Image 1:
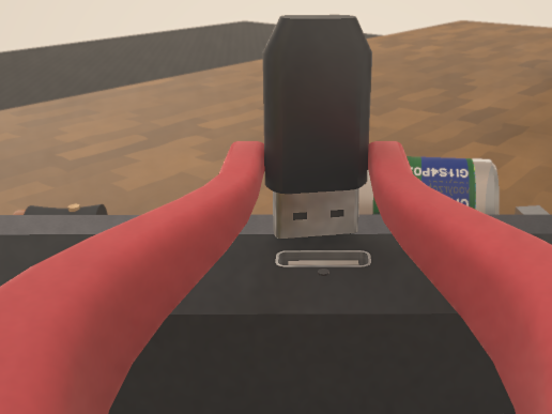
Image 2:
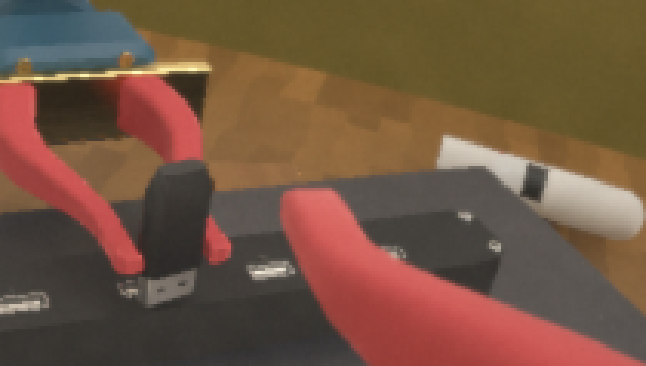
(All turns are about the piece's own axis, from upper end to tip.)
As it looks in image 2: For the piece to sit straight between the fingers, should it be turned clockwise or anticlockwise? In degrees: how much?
12° clockwise
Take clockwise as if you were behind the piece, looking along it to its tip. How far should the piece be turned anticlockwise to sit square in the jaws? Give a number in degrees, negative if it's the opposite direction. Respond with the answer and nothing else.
-12
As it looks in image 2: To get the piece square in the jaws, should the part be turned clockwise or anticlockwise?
Clockwise
